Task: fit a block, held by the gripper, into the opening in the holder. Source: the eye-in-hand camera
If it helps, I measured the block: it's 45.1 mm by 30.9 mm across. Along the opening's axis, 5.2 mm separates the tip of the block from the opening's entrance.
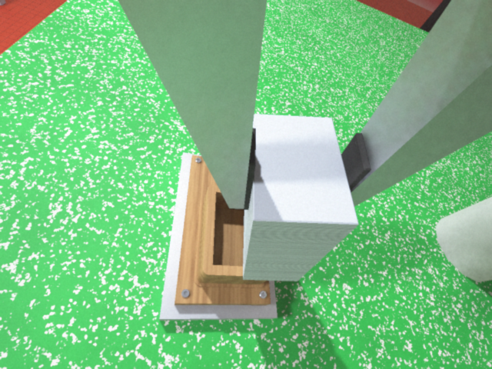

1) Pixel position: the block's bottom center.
(268, 241)
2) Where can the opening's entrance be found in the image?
(240, 227)
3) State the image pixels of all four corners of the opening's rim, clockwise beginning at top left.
(215, 191), (263, 197), (268, 267), (212, 264)
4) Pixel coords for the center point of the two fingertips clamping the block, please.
(285, 196)
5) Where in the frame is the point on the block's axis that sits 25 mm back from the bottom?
(274, 225)
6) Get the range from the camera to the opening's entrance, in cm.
15.7 cm
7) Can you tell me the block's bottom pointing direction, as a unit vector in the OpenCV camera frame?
[-0.05, 0.54, 0.84]
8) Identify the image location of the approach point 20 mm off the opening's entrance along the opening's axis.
(250, 214)
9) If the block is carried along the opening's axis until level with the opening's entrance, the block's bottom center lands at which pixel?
(265, 244)
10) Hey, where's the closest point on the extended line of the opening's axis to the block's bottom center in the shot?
(243, 224)
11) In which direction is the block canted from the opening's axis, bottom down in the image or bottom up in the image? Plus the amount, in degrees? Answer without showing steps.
0°
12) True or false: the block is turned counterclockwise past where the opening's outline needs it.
False
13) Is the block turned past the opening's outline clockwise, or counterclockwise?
clockwise
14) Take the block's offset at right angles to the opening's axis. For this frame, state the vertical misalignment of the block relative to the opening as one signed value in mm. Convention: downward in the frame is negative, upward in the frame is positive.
-9.3 mm
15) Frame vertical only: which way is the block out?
Toward the bottom
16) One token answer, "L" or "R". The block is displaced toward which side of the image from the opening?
R
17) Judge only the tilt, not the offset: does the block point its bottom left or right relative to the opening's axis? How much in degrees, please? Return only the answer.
14° right
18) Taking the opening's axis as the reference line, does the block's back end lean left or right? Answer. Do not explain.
Left
